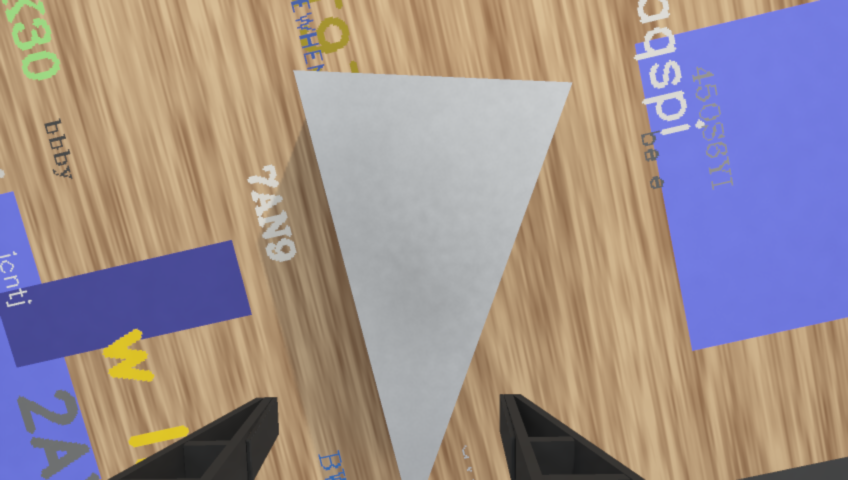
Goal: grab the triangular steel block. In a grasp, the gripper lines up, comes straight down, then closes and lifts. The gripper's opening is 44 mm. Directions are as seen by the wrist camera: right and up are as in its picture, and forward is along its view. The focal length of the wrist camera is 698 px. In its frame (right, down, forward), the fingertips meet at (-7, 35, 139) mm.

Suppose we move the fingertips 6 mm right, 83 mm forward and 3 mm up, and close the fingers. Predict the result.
It swings in the fingers, since they grip too far from its center of mass.
